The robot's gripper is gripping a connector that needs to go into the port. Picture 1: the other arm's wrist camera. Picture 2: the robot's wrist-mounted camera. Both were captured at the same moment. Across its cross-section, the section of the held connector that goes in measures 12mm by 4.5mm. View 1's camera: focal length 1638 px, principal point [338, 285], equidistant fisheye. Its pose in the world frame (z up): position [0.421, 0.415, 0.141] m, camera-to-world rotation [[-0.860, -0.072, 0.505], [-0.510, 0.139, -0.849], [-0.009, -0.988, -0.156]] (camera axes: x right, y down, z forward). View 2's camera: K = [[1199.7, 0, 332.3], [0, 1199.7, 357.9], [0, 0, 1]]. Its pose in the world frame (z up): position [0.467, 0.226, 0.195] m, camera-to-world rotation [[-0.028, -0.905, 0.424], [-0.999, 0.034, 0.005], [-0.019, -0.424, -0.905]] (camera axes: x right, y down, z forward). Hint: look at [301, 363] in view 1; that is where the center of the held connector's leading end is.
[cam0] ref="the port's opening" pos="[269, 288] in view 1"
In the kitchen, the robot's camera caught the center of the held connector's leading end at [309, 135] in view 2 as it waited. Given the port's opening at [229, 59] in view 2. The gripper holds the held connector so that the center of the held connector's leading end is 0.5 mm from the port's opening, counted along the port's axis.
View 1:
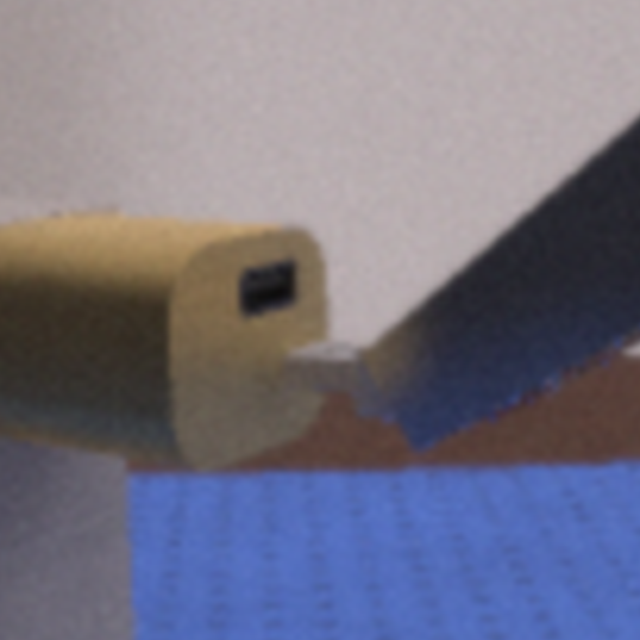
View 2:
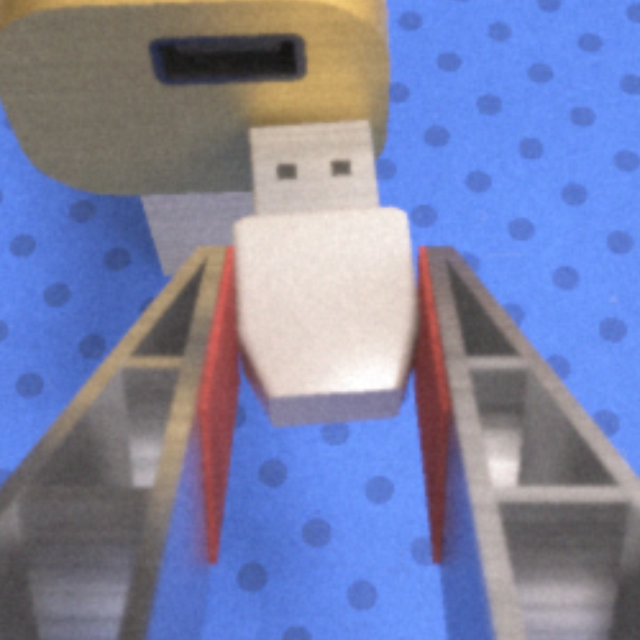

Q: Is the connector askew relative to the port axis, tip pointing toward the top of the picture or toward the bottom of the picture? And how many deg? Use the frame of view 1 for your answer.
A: 1 deg down
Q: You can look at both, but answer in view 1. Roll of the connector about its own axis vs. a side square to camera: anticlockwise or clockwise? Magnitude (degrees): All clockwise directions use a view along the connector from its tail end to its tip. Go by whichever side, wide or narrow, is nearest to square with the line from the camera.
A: Hard to tell from this view: probably between 0 deg and 31 deg anticlockwise. I'd look again from closer, or from another side.
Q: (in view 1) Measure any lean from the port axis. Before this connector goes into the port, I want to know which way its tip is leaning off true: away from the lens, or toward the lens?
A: Toward the lens
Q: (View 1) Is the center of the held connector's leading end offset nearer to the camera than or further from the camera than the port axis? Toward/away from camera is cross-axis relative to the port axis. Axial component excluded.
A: further
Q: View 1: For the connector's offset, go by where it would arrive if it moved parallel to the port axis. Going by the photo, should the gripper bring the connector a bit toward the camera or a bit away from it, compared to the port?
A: A bit toward the camera, 9.3 mm.
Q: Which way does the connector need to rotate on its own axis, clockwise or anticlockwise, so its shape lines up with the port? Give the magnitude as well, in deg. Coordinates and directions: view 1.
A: 1 deg anticlockwise
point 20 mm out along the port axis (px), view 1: [401, 299]
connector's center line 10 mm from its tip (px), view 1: [366, 369]
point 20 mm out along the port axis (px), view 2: [227, 247]
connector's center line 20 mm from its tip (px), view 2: [326, 310]
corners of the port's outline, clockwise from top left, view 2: [158, 44], [294, 39], [297, 74], [165, 78]
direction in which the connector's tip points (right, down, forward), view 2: [-0.08, -0.90, 0.44]
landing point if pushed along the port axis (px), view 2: [309, 131]
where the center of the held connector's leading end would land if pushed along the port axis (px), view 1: [298, 363]
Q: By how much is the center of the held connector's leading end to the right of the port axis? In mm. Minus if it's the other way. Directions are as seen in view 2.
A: 7.7
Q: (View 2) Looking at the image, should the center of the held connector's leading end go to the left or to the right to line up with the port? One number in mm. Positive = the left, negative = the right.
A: 7.7
